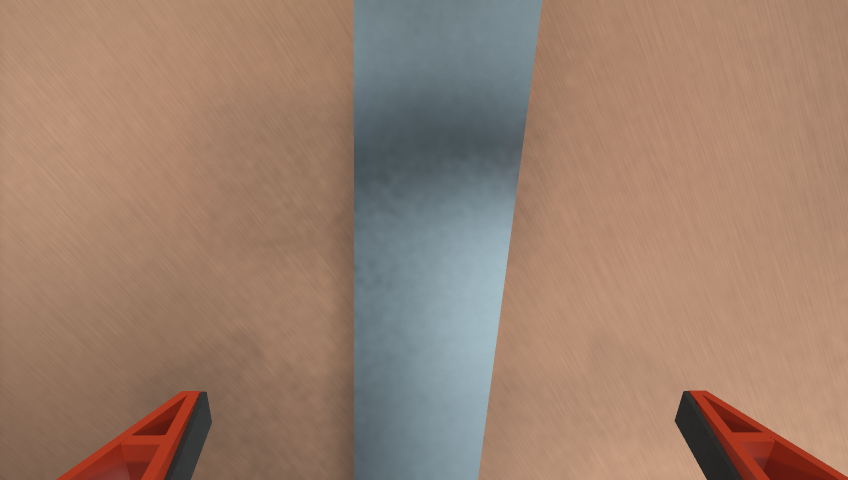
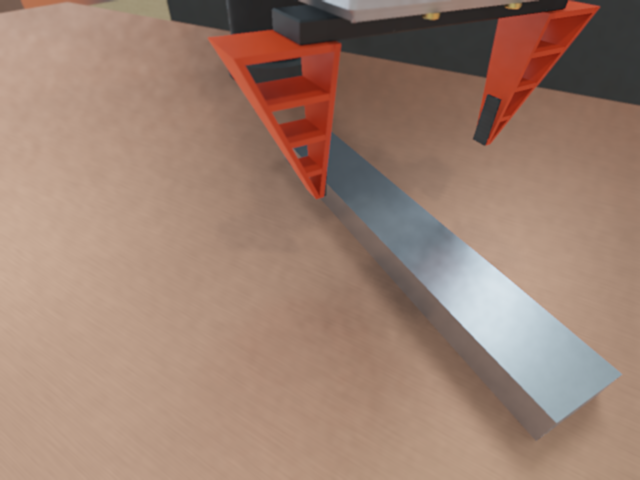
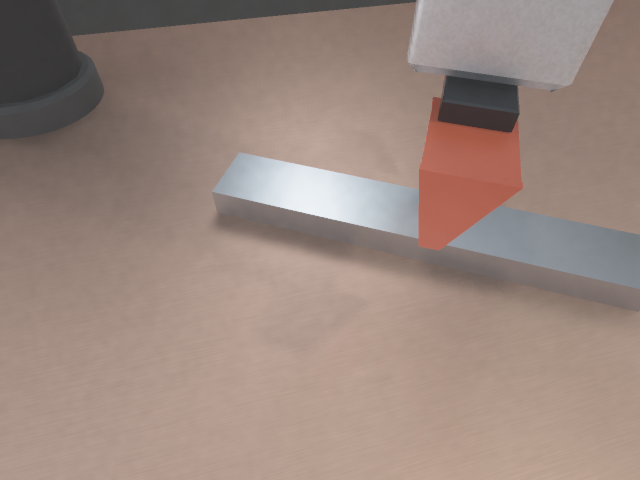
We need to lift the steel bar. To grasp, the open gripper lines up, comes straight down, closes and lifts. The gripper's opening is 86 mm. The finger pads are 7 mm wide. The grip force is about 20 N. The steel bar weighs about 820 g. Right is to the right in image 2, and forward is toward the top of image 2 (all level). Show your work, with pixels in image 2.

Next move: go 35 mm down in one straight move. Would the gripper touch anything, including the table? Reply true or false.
Path of the gripper's tip: [407, 164] to [395, 225]
Height above the table: 47 mm to 12 mm
Nothing is in the way.
Answer: false
